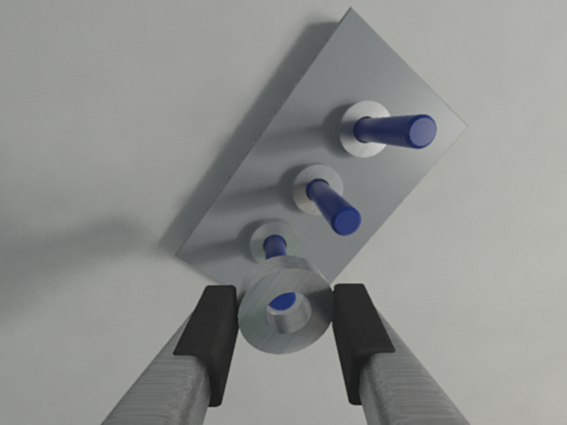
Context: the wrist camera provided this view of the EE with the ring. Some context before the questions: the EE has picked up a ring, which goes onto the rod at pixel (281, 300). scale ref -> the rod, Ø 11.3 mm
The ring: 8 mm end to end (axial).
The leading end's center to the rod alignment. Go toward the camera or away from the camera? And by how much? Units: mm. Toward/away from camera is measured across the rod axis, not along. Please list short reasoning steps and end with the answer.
Leading end at (282, 296), rod at (281, 300)
Gap along the axis ≈ 17.6 mm
Pushed straight on, it lands at (278, 267)
Its miss has a component of 33.1 px toward the camera
Scale that way ≈ 2.33 px/mm
Offset = 33.1 / 2.33 = 14.2 mm
Final answer: 14.2 mm away
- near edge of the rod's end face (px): (280, 290)
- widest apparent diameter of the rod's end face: 23 px
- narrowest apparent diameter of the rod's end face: 19 px
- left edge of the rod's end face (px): (270, 302)
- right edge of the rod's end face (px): (293, 299)
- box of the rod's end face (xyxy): [270, 290, 293, 310]
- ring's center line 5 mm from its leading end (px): (286, 306)
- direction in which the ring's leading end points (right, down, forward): [-0.21, -0.28, 0.94]
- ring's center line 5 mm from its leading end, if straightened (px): (284, 306)
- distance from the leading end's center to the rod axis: 14.2 mm
